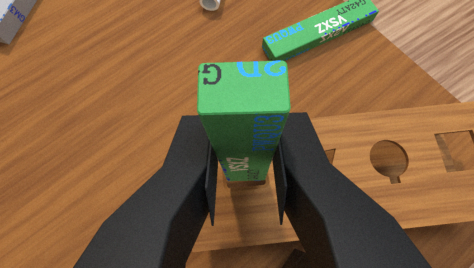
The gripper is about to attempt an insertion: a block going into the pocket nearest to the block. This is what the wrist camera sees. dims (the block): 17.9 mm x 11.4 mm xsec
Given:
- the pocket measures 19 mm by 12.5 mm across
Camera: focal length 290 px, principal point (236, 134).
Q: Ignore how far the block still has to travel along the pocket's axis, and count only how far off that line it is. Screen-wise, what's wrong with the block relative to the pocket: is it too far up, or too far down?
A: It's too far up on the screen.

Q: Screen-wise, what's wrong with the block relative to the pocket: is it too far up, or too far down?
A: It's too far up on the screen.

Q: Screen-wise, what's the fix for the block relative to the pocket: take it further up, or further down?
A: Take it further down on the screen.

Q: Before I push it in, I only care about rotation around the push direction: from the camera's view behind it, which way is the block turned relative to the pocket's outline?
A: Clockwise

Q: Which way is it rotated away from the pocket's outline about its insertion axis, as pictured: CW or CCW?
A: CW
